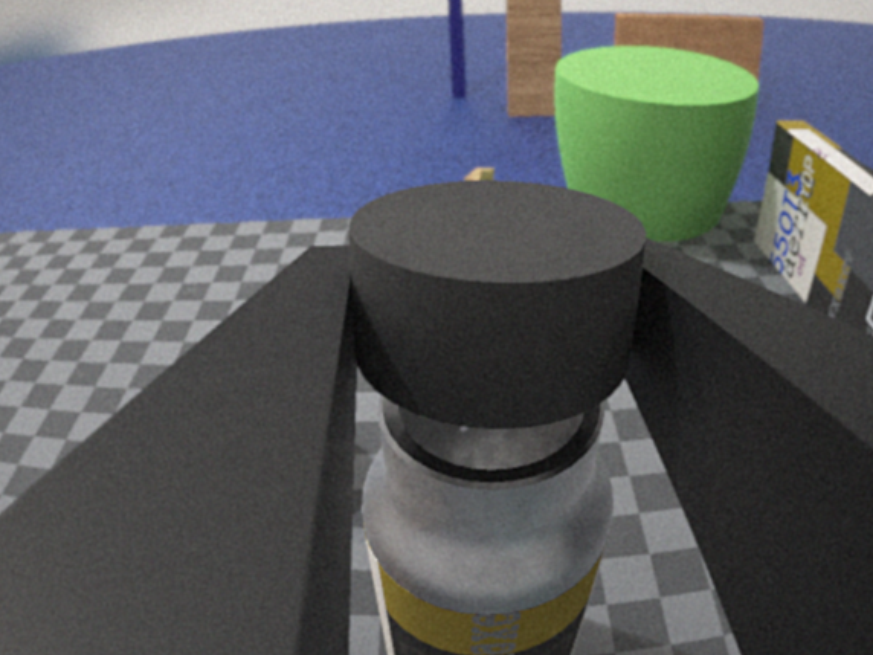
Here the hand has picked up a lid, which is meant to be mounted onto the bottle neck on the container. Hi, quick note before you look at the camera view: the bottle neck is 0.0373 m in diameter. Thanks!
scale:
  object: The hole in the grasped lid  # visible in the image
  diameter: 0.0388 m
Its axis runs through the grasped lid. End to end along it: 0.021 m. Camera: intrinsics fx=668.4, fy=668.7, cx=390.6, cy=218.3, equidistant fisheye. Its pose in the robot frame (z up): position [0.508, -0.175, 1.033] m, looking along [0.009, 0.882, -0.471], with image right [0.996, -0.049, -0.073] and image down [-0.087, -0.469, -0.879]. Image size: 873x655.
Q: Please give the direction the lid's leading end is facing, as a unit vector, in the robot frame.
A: [-0.06, -0.16, -0.99]
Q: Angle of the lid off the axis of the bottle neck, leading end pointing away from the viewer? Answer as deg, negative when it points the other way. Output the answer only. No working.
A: -9
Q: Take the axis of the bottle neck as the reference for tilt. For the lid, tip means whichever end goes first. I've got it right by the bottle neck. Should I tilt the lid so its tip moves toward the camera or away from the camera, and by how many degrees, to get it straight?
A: Tip away from the camera, 9°
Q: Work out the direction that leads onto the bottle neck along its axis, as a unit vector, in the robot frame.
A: [0.00, 0.00, -1.00]
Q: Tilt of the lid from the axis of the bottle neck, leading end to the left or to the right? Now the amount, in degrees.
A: 2 deg left
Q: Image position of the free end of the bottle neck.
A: (491, 398)
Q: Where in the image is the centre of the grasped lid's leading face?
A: (492, 348)
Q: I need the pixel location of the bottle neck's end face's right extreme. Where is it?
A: (599, 398)
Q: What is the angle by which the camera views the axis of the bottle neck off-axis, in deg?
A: 46
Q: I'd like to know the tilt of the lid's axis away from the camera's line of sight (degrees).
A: 60
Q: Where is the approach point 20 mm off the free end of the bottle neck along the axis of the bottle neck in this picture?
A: (493, 298)
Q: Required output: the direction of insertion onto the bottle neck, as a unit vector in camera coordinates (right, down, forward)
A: [0.07, 0.88, 0.47]
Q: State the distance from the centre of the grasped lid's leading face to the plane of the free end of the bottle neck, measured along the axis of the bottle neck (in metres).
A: 0.011
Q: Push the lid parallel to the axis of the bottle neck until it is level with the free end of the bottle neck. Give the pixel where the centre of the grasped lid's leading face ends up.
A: (491, 398)
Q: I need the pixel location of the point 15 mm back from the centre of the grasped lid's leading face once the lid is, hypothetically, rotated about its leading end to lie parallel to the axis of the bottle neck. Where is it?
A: (493, 265)
